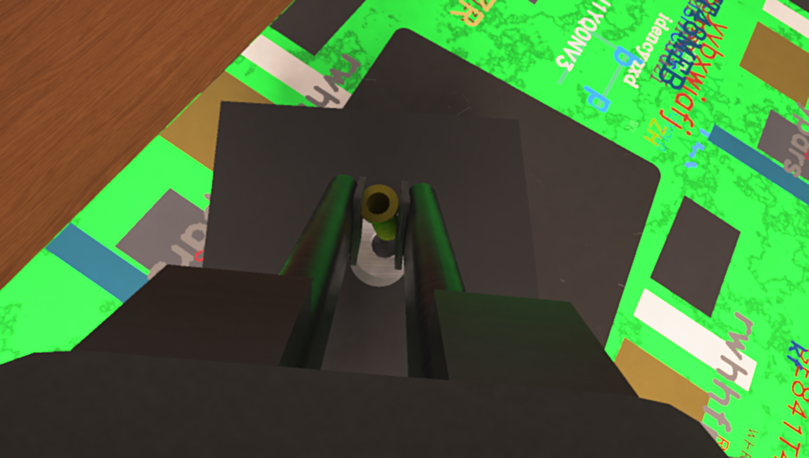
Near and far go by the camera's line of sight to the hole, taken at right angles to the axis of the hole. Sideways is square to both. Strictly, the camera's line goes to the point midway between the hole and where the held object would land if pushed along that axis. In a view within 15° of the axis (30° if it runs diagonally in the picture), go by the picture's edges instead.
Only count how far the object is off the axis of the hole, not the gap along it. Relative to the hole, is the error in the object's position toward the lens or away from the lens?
Away from the lens
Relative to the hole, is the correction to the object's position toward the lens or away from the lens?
Toward the lens
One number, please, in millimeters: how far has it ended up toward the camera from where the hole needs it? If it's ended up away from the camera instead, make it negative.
-2.0 mm
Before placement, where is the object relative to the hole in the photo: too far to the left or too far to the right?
It's too far to the left.
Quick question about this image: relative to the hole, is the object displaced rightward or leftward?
It's displaced leftward.
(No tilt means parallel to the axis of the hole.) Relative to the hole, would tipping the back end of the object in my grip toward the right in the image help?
Yes
